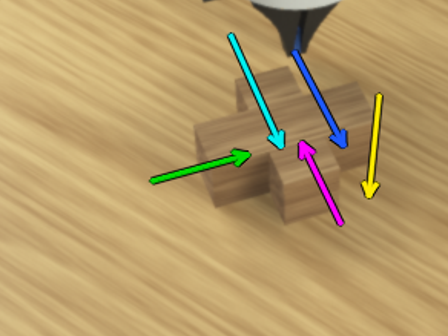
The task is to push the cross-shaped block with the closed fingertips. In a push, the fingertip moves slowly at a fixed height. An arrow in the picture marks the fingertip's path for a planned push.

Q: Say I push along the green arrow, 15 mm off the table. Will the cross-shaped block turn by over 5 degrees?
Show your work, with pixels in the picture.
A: The push goes from (152, 180) to (247, 154).
In the picture, it goes mostly right.
The center of mass is at (286, 144).
The push's line passes through the center of mass.
Pushing right, through the center of mass, slides it with almost no turn.
Answer: No.
